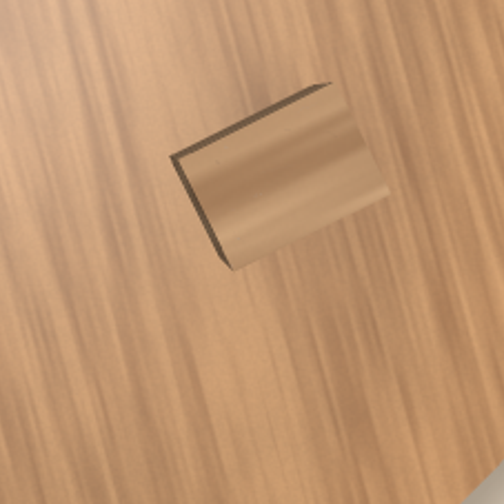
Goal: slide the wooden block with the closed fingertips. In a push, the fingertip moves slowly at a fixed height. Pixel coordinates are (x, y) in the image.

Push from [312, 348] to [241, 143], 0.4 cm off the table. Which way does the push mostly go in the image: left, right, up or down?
up

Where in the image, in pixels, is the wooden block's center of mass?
[274, 174]

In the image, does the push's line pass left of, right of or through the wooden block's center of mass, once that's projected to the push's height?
Left of it

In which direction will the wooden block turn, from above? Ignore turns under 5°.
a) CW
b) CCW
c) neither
a
